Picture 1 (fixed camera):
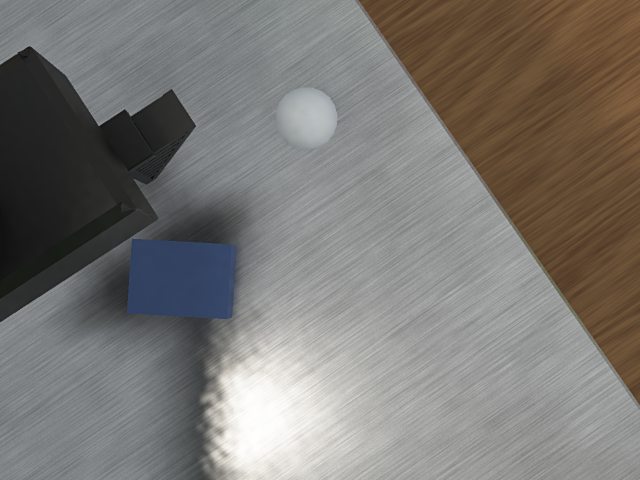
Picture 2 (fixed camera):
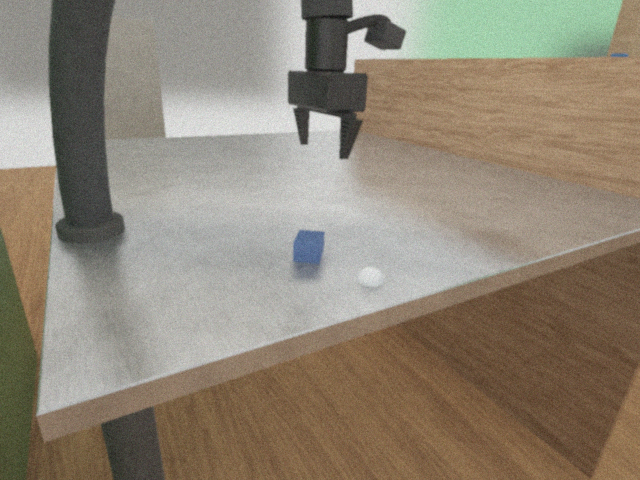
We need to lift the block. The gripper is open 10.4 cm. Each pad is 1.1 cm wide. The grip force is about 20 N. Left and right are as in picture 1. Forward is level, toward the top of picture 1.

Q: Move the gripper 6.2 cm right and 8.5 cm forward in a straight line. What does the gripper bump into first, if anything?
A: Nothing
